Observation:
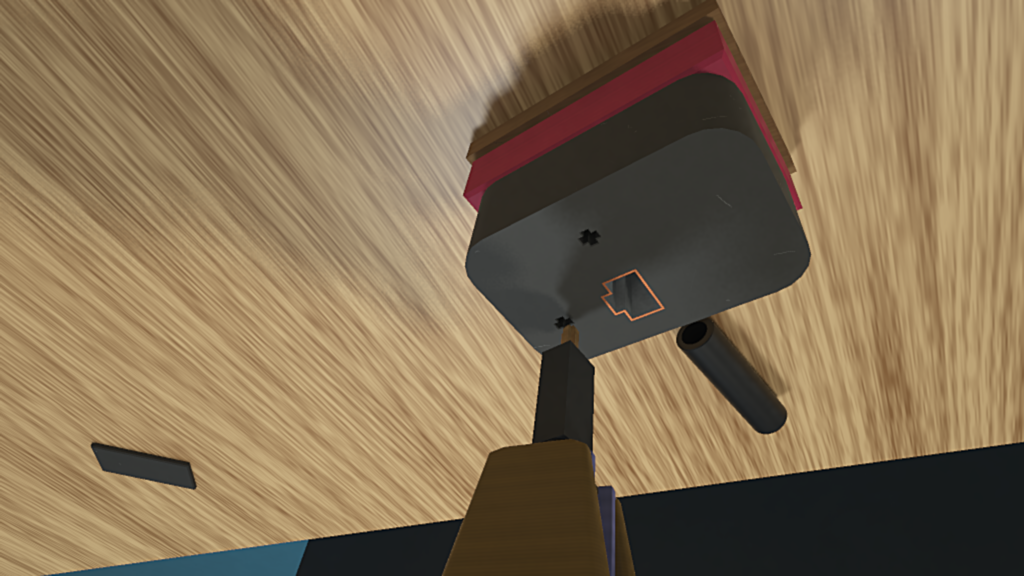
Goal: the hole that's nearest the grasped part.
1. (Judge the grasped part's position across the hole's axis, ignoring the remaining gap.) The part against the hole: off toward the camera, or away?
toward the camera
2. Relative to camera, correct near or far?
Far
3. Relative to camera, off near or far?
Near
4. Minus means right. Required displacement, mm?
1.6 mm
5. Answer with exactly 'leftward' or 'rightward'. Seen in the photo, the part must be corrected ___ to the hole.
leftward
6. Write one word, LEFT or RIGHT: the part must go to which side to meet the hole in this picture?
LEFT
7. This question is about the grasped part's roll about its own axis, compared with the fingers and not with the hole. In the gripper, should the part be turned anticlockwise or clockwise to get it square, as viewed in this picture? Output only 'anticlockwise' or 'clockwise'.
clockwise
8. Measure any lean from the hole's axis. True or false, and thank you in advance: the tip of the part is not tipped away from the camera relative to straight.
False
